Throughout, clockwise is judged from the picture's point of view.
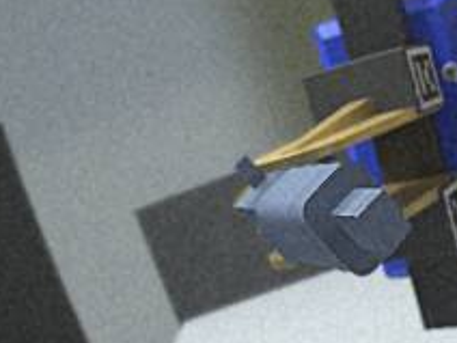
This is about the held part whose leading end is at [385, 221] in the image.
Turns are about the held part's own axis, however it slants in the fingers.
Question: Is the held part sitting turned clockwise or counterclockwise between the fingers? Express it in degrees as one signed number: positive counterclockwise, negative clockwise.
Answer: +26
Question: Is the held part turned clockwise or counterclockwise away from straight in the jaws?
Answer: Counterclockwise
